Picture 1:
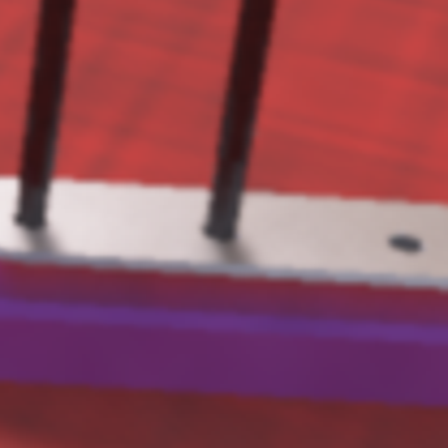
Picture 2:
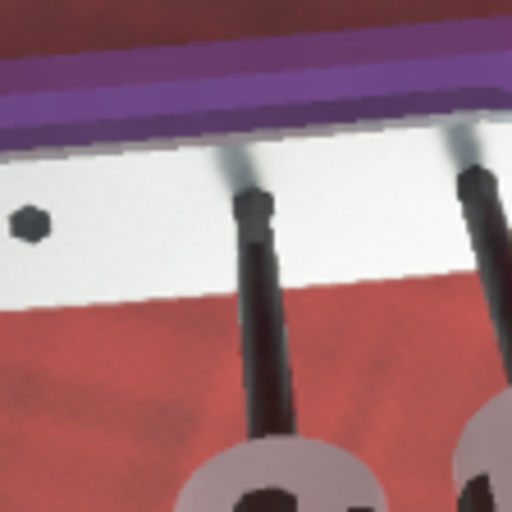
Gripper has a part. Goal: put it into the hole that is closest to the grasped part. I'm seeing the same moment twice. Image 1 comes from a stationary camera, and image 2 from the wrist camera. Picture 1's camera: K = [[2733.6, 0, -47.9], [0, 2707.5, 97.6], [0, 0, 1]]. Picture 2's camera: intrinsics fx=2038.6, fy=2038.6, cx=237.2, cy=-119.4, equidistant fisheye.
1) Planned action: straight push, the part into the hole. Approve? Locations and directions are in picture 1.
Yes. It's lined up and straight, so slide it straight in.
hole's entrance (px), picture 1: (219, 232)
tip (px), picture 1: (220, 231)
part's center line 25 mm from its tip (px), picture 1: (254, 29)
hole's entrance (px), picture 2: (253, 206)
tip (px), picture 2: (252, 207)
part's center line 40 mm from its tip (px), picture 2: (275, 459)
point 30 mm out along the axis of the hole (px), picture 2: (269, 388)
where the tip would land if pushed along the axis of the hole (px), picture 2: (251, 206)
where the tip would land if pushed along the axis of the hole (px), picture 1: (220, 232)
